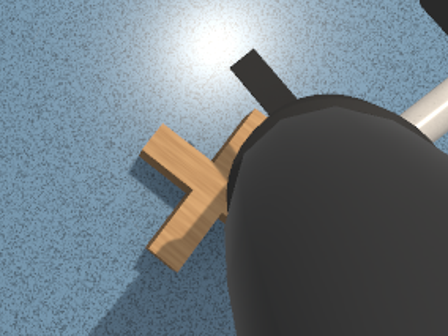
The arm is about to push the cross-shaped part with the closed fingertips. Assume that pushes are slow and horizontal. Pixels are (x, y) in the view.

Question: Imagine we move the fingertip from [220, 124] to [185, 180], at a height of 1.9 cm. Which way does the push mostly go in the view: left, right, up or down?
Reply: down

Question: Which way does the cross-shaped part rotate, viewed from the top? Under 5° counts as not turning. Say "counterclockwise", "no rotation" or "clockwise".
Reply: counterclockwise
